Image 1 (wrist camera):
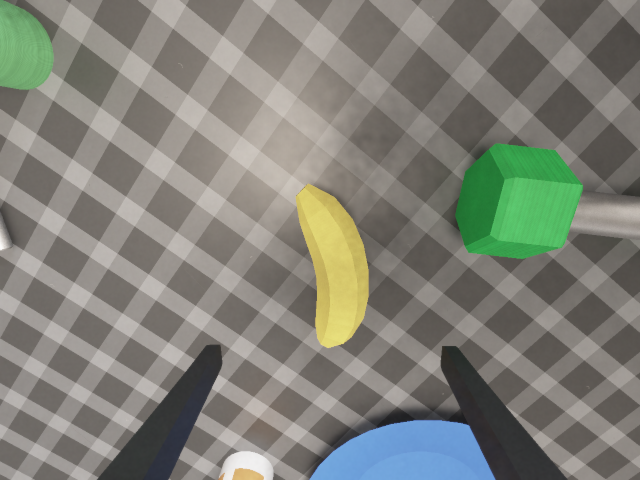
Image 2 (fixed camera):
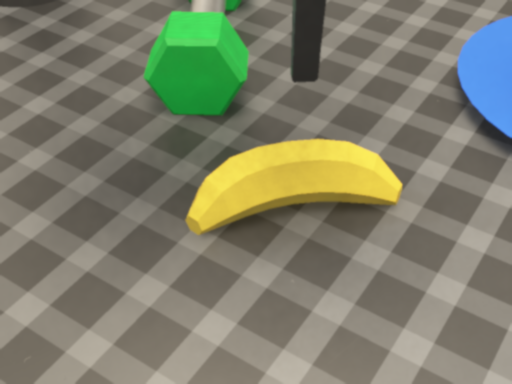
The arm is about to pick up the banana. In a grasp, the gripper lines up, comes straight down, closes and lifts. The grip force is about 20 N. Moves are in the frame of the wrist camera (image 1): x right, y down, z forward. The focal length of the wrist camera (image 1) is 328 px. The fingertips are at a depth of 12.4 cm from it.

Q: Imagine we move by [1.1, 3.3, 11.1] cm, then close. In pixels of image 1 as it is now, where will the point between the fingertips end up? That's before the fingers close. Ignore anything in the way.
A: [340, 346]

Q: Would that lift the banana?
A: No.
